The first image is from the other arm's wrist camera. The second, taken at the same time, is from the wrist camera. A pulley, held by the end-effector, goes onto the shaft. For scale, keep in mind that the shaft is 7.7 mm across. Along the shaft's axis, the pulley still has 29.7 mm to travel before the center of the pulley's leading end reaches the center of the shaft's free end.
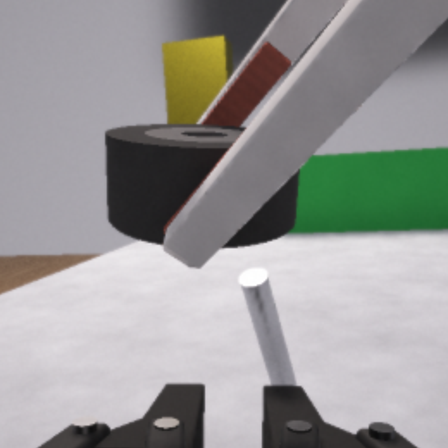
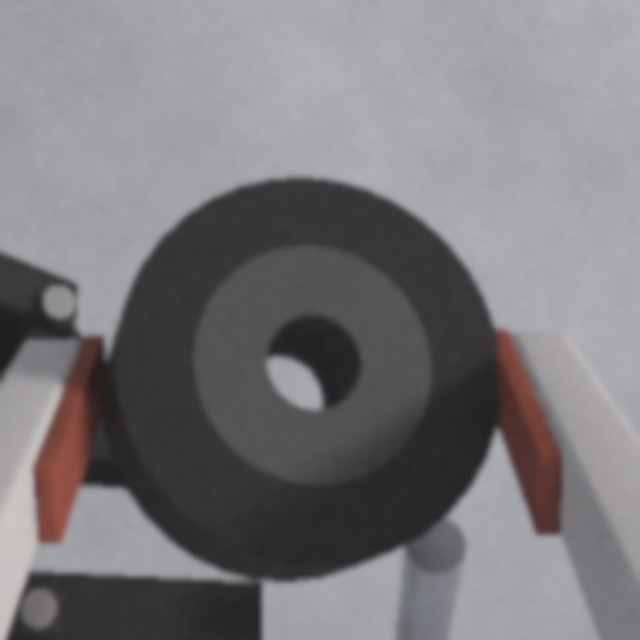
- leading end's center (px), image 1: [202, 219]
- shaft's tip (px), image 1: [253, 277]
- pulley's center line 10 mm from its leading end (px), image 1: [203, 172]
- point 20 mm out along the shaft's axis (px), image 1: [234, 213]
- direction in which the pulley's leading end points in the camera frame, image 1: [-0.04, 0.96, 0.28]
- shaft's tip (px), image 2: [435, 544]
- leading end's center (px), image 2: [279, 399]
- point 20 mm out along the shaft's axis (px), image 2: [445, 473]
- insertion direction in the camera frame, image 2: [0.02, 0.62, 0.79]
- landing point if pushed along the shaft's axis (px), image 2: [287, 513]
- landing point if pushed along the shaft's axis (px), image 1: [237, 325]

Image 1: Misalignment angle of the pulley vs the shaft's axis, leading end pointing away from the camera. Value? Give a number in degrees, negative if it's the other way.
-10

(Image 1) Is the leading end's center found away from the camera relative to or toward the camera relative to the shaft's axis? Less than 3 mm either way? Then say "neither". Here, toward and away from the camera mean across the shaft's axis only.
toward

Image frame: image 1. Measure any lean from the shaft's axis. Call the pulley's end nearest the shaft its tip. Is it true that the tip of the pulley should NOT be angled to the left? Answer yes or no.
yes
